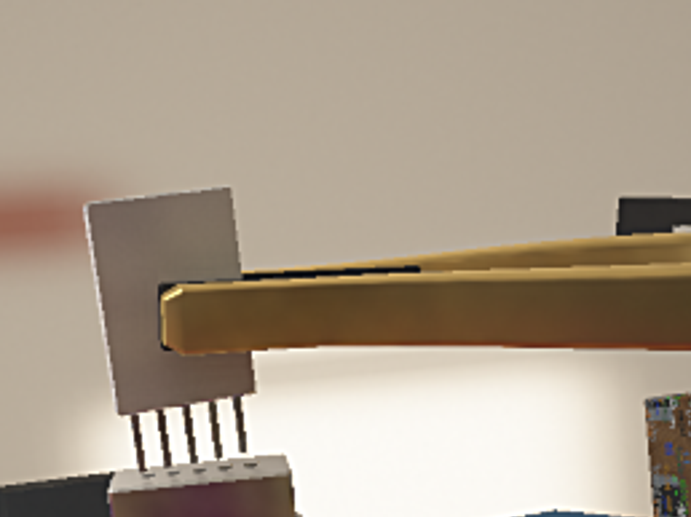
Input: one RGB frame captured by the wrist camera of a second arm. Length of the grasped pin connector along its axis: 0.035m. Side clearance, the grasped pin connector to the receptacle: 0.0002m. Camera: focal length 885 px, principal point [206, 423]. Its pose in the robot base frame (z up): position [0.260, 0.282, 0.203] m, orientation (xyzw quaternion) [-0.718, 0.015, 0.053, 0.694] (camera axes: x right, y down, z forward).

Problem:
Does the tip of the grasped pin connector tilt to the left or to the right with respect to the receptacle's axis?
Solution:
right

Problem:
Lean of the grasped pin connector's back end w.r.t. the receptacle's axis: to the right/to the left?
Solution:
left

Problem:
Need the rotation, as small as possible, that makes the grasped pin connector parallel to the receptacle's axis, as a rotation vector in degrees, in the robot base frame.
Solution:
[2, 2, 0]

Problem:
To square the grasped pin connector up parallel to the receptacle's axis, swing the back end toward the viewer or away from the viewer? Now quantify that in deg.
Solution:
toward, 2°

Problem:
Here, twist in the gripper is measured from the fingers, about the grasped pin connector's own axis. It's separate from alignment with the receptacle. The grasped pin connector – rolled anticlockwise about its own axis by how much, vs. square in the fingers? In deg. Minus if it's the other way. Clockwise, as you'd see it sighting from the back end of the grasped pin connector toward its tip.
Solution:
0

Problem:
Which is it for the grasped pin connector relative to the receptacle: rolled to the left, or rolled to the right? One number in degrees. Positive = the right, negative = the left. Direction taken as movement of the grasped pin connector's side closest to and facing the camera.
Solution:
+13

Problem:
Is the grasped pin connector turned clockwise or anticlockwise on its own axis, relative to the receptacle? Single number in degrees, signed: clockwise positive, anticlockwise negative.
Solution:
-13

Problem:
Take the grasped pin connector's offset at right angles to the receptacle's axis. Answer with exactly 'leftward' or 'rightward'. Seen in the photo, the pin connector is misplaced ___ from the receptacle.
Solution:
leftward

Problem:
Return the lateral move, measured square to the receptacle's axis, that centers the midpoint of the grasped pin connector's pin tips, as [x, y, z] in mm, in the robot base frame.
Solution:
[0.6, 0.5, 0.1]

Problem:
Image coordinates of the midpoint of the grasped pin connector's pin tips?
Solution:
[193, 462]

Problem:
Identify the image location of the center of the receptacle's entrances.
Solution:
[199, 470]

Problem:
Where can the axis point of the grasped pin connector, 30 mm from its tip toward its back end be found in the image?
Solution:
[162, 236]

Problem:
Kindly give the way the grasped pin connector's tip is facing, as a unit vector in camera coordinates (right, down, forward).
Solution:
[0.13, 0.98, 0.18]

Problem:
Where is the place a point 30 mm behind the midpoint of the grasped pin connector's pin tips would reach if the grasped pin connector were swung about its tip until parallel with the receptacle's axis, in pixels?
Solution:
[168, 235]

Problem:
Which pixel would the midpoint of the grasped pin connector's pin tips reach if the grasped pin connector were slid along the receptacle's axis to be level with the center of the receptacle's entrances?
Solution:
[194, 471]
